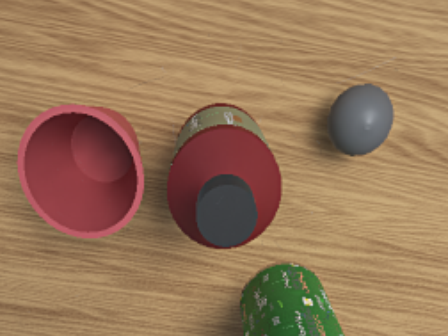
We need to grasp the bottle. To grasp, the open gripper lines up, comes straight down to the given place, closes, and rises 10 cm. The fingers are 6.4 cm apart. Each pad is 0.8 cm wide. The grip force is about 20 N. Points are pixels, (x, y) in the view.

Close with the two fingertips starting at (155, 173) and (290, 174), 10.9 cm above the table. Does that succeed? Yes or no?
No
